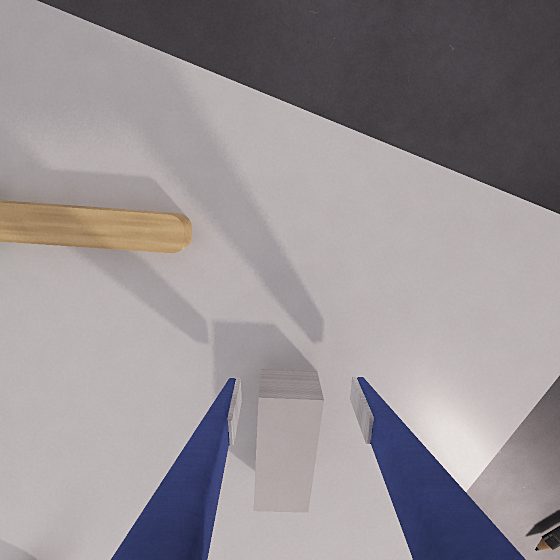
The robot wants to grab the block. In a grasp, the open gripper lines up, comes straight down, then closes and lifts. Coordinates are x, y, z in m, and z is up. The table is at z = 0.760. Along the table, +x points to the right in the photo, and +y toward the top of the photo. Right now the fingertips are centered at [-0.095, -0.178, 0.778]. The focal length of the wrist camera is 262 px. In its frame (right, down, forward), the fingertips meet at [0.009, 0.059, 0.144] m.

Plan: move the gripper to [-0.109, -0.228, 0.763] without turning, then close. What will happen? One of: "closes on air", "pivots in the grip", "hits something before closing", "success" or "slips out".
success
